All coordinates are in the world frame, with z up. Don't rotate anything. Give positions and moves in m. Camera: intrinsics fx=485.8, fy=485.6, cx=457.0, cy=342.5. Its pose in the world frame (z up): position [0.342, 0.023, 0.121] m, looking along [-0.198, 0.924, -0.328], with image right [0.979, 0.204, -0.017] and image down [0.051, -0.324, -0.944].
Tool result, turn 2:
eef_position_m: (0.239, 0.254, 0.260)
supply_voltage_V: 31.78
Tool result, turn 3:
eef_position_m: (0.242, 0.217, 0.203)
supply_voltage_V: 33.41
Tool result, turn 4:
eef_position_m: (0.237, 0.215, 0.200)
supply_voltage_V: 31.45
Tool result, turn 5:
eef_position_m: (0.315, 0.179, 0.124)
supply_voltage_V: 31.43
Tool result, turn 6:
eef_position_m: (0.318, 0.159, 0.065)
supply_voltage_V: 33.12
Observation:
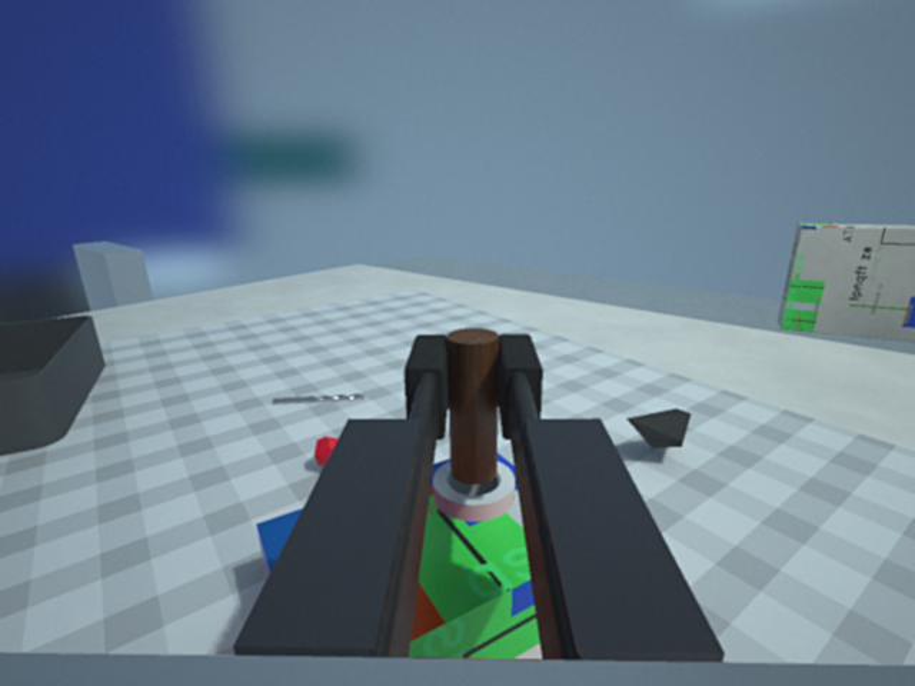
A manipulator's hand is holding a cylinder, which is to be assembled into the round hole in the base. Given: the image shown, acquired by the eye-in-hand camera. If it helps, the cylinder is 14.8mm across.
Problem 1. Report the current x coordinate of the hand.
0.318

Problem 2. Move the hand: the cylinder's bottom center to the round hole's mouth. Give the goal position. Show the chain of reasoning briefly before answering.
Now at (0.318, 0.159, 0.065)
Move by (0.000, 0.000, -0.003)
x: 0.318 + 0.000 = 0.318
y: 0.159 + 0.000 = 0.159
z: 0.065 - 0.003 = 0.062
Answer: (0.318, 0.159, 0.062)

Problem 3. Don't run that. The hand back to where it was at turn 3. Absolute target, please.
(0.242, 0.217, 0.203)
